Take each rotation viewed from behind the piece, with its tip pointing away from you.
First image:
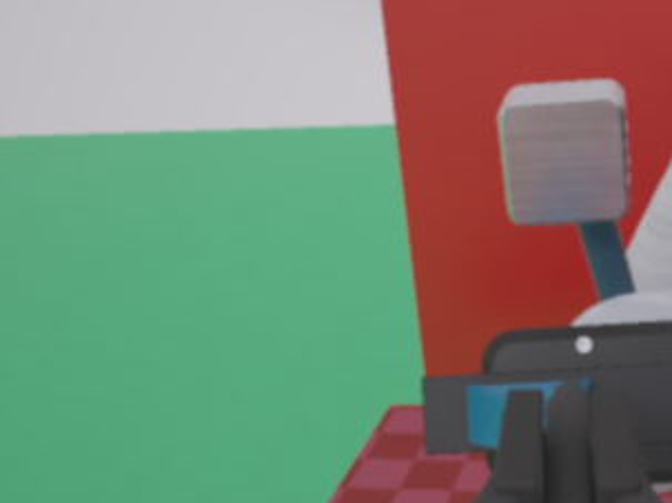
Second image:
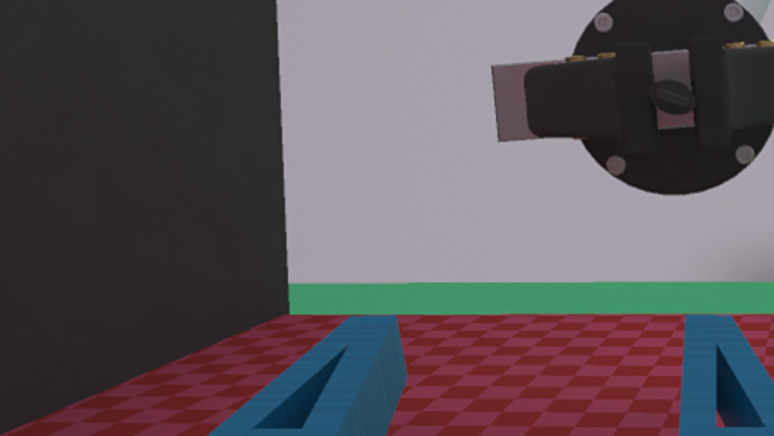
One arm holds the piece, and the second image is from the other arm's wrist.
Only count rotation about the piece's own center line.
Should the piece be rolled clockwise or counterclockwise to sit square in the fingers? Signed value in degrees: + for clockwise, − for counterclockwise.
25
